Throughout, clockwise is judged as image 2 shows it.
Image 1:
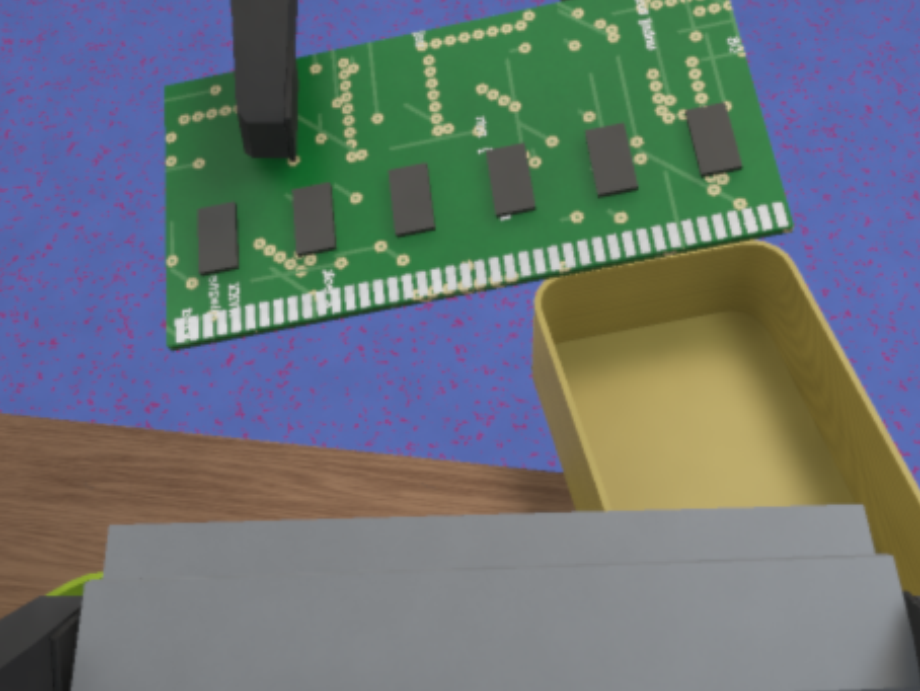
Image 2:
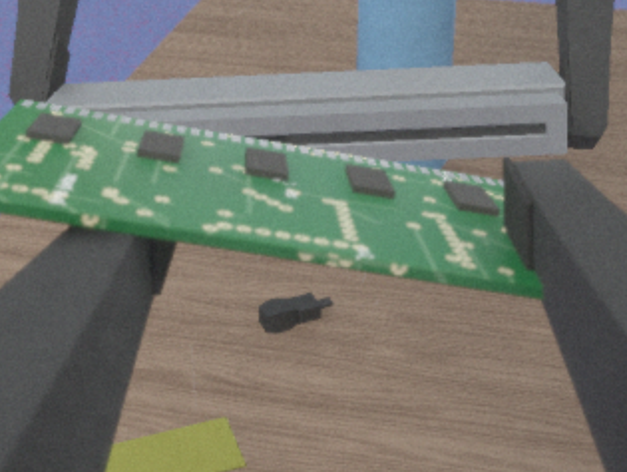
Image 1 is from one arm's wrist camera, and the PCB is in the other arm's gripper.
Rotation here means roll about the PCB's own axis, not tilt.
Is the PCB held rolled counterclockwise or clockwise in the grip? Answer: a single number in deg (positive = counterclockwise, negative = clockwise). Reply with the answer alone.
-13
